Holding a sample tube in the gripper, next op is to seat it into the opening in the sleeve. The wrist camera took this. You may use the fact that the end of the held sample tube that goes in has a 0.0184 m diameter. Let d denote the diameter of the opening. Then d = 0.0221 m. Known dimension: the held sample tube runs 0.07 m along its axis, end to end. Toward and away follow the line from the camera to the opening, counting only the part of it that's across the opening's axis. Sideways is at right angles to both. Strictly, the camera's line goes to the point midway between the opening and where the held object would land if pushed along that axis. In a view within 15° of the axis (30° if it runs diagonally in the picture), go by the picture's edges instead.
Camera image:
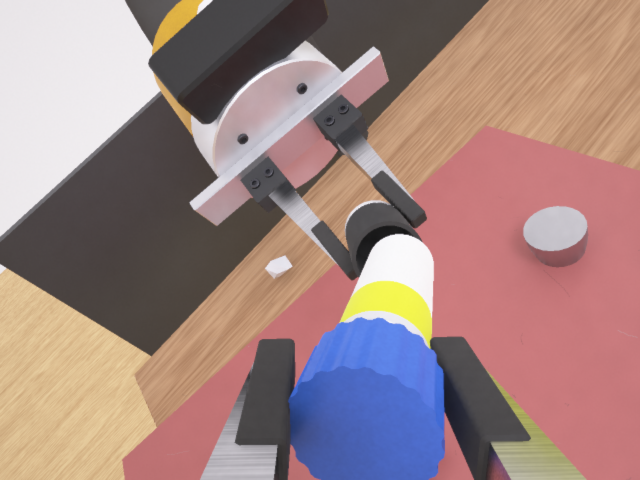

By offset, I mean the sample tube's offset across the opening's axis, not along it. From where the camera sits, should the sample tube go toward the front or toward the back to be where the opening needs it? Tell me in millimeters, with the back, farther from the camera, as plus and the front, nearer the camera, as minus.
+5 mm
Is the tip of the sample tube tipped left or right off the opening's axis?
right
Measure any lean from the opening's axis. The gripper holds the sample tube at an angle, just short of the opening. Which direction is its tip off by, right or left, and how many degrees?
Right, 14 degrees
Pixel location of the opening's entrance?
(388, 256)
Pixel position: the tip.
(400, 264)
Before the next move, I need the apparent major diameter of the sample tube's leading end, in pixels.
59 px
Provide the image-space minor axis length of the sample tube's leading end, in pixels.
53 px
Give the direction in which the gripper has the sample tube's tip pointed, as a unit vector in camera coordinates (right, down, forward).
[0.25, -0.30, 0.92]
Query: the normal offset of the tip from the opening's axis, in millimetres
5 mm
